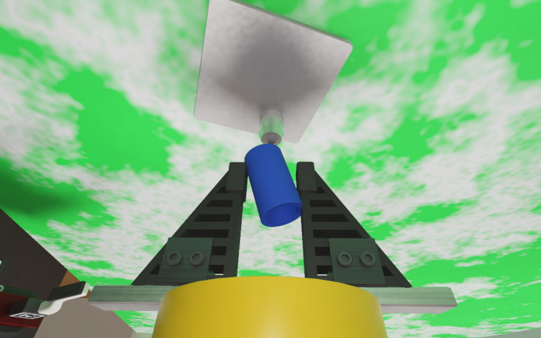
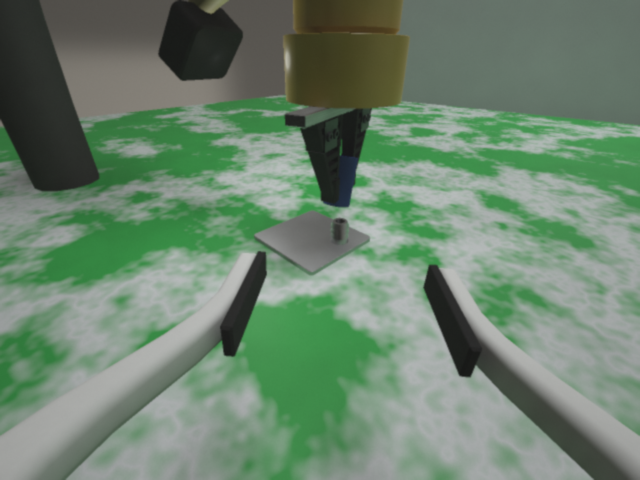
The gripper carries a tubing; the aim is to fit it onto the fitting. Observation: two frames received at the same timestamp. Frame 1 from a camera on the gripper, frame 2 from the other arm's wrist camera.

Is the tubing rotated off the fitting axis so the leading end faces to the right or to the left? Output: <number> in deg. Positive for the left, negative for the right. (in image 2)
7
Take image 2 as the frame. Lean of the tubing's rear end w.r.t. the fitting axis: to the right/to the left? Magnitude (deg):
right, 7 degrees
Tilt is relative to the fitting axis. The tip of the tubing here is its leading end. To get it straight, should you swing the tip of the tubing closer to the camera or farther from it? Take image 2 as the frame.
farther
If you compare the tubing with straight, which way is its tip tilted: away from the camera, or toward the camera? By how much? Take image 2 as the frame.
Toward the camera, 15 degrees
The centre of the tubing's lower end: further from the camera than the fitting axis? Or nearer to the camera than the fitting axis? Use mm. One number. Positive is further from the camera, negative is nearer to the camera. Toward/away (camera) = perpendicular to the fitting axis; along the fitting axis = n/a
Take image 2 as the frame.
-3
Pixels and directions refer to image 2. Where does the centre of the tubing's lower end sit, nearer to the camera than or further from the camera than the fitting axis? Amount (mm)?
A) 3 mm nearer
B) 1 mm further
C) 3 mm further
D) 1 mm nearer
A
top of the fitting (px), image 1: (271, 139)
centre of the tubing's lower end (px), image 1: (262, 157)
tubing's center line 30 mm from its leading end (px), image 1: (280, 207)
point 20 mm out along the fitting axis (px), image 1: (270, 167)
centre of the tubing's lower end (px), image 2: (336, 204)
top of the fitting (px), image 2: (340, 221)
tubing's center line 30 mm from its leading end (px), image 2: (343, 162)
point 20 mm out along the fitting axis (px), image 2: (341, 196)
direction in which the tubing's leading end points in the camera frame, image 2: [-0.15, 0.95, 0.29]
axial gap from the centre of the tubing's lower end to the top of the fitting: 15 mm
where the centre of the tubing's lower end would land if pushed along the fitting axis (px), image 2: (335, 222)
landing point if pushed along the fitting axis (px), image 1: (263, 136)
